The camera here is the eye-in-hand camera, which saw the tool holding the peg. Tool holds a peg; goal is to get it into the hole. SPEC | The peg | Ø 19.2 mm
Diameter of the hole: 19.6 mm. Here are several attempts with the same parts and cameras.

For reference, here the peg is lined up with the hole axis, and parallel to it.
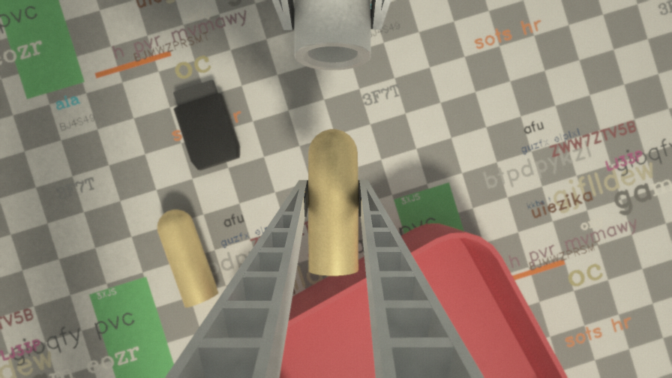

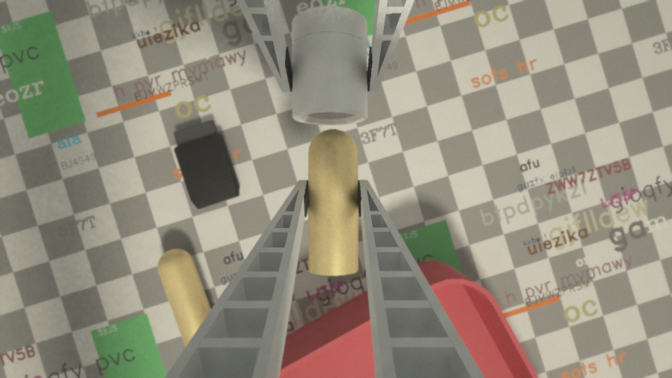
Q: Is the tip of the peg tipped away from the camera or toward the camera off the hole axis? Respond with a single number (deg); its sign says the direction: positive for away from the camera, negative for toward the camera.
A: 0
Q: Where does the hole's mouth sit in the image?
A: (330,118)

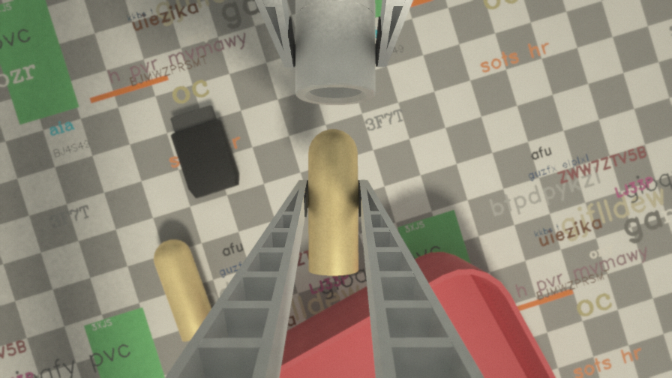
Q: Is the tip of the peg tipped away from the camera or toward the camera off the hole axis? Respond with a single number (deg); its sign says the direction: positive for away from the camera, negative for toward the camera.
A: 0
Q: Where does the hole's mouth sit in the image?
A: (335,96)

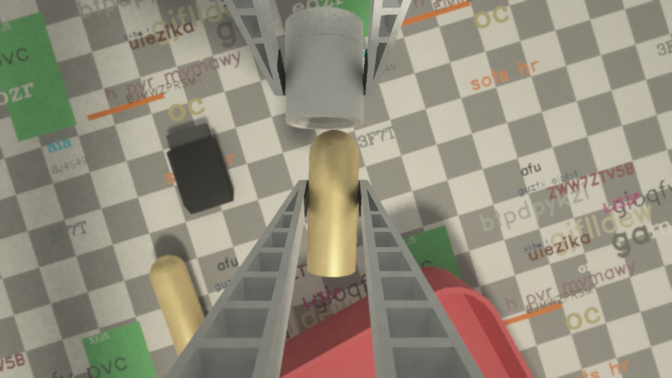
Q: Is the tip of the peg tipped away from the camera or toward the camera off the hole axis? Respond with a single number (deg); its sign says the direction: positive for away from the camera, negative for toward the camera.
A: -5
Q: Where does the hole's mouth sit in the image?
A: (324,123)

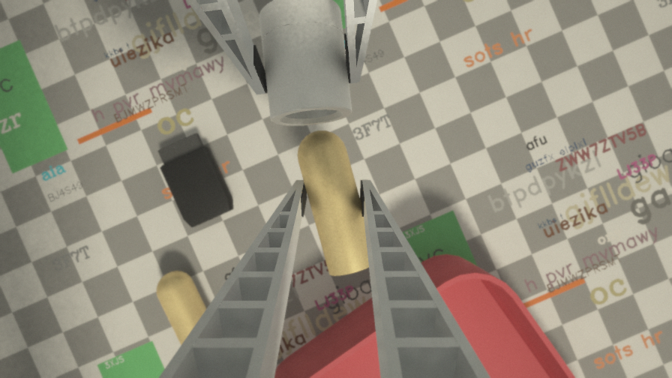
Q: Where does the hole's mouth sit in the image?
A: (311,117)

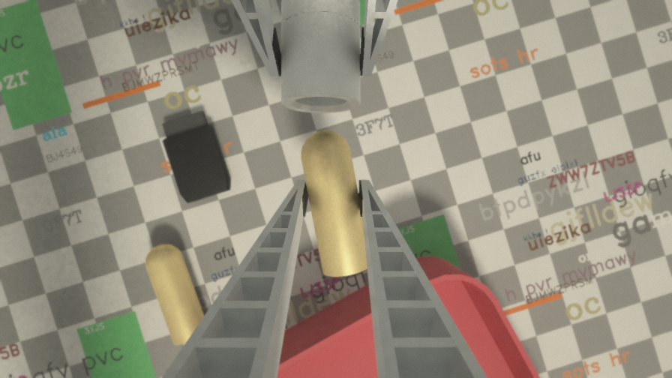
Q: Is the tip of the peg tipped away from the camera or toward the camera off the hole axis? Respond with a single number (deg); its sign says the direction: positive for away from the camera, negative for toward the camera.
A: -5
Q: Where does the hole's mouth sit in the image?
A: (321,104)

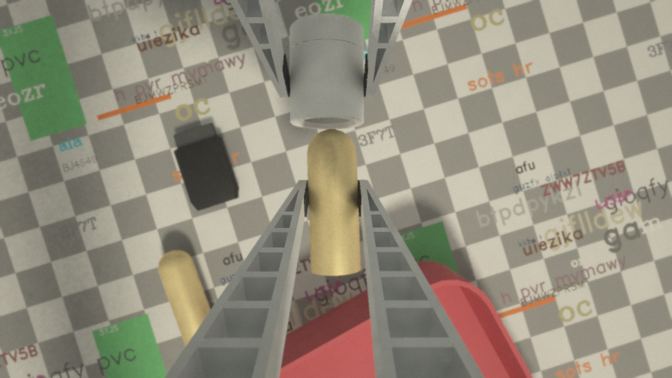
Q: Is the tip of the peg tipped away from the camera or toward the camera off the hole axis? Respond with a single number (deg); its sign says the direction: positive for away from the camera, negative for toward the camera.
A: 0
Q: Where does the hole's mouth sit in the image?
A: (327,123)

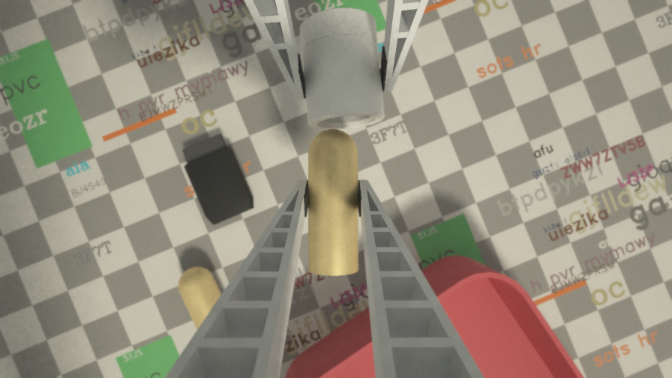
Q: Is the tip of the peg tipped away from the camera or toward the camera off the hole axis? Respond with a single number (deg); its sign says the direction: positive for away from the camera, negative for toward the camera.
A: 0
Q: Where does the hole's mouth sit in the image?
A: (346,122)
